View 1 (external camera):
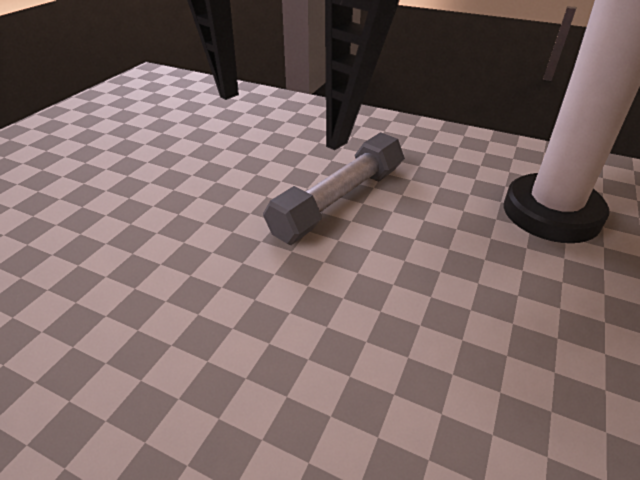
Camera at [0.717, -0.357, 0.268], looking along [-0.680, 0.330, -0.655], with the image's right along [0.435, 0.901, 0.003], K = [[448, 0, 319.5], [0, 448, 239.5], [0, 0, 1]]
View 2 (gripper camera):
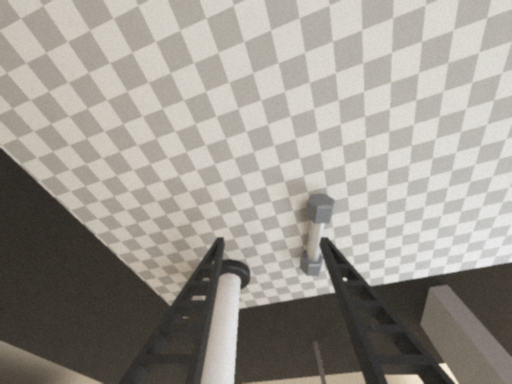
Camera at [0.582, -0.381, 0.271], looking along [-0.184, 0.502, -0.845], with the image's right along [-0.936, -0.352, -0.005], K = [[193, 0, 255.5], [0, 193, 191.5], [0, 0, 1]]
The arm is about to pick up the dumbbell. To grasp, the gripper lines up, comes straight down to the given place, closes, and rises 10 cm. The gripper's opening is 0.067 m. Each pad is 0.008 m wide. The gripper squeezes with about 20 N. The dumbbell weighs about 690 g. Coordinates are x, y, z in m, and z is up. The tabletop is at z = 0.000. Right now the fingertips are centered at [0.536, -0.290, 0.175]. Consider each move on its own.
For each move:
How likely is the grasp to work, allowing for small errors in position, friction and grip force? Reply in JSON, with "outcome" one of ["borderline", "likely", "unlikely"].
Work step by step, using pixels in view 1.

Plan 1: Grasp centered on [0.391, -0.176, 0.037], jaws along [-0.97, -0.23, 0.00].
Open fingertips: [319, 154] and [365, 183]
Their height above the table: 0.037 m
Way in: clear.
Between the pads: nothing. They close 0.005 m short of it.
Answer: {"outcome": "unlikely"}

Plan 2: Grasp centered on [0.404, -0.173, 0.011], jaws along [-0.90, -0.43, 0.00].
Open fingertips: [323, 184] and [378, 209]
Their height above the table: 0.011 m
Way in: clear.
The fingers overlap it by 0.021 m from their tips.
Width at the pads: 0.023 m
Once gripped, the pads press on it head-on.
Weight: about 690 g
Center of mass: [339, 183], 0.002 m horizontally from the middle of where it's gripped
The pads can hold that.
Answer: {"outcome": "likely"}
